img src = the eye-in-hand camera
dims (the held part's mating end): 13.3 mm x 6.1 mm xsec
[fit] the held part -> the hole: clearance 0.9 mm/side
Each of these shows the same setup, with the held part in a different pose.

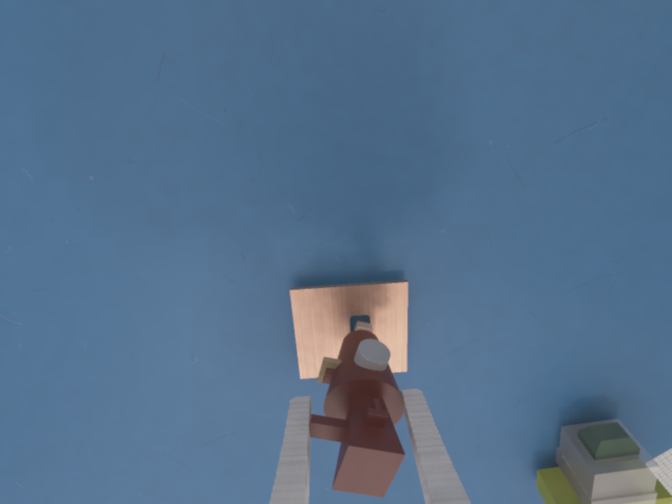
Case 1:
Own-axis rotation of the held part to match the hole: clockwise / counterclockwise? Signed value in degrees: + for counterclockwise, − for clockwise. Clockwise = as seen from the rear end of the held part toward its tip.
16

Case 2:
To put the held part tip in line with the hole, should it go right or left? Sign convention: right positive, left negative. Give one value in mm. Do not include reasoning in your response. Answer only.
0.2

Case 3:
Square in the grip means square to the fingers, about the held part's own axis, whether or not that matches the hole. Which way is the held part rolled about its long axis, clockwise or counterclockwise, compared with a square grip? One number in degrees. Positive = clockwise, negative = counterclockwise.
16
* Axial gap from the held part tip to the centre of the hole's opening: 1.7 mm

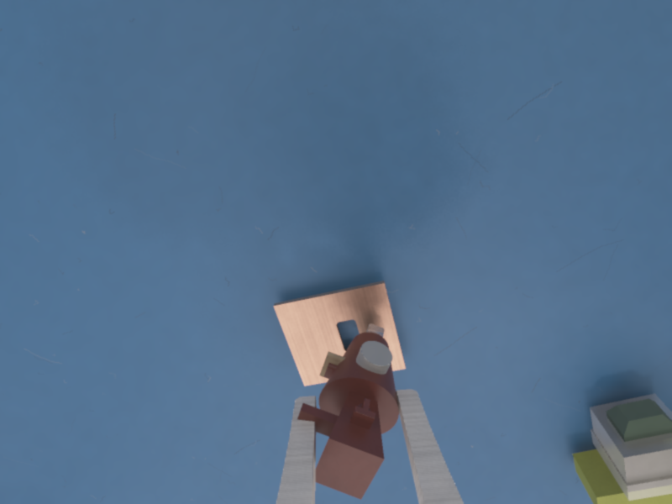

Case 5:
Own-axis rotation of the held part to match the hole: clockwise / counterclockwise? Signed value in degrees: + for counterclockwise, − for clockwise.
31

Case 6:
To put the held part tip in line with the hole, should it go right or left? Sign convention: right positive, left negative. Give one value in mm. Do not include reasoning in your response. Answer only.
-8.8

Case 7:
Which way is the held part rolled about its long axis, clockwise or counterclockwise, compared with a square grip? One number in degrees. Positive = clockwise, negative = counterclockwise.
19
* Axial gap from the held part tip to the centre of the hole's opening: 3.9 mm

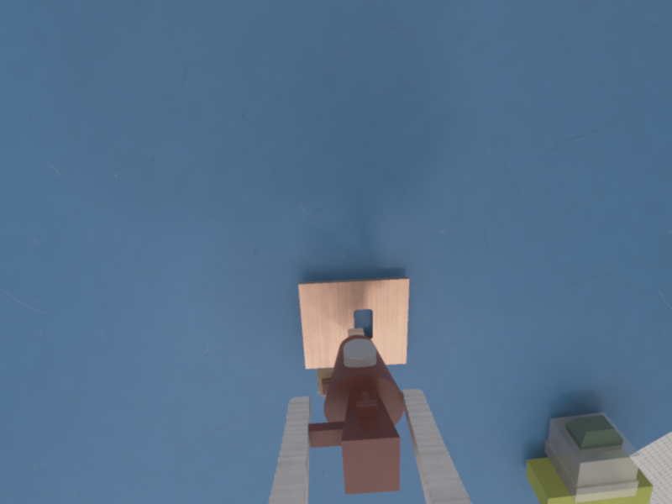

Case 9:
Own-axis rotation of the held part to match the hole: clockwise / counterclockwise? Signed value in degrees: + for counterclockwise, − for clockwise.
-1

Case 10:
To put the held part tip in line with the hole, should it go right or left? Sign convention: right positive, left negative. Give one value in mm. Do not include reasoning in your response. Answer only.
4.1

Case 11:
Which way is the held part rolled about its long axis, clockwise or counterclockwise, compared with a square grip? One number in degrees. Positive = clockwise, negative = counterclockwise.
0
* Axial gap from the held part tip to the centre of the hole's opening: 11.2 mm

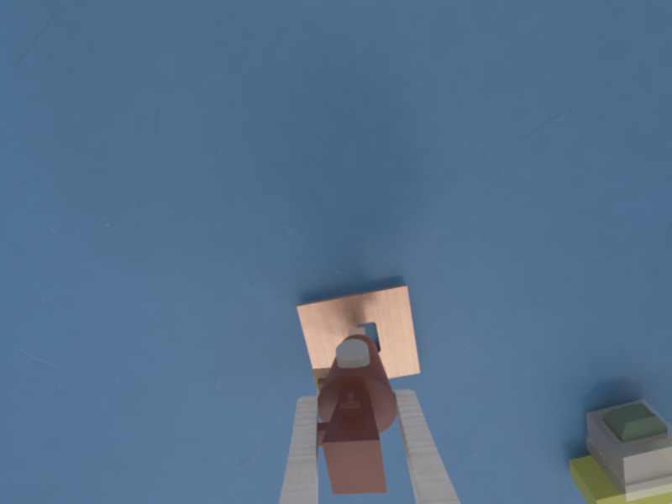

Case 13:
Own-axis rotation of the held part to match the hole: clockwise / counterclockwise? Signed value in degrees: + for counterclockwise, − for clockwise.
3

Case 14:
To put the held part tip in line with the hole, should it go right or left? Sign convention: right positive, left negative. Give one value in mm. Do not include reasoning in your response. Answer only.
4.5

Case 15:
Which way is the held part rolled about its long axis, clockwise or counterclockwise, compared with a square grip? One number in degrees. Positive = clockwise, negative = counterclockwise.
-5
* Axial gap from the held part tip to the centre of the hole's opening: 6.5 mm

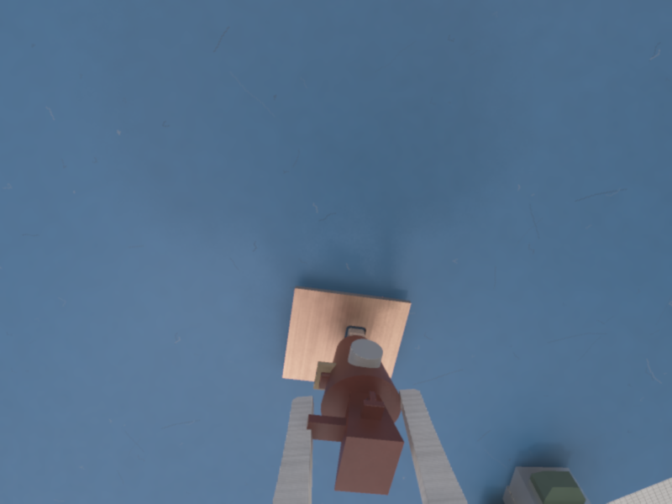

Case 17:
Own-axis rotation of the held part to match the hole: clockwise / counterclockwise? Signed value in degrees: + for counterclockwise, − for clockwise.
0

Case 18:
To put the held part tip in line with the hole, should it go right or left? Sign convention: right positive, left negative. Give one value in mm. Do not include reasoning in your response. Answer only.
0.0

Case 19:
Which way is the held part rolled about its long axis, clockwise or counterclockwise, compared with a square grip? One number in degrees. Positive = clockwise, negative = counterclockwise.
13
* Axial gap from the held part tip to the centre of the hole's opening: 0.2 mm
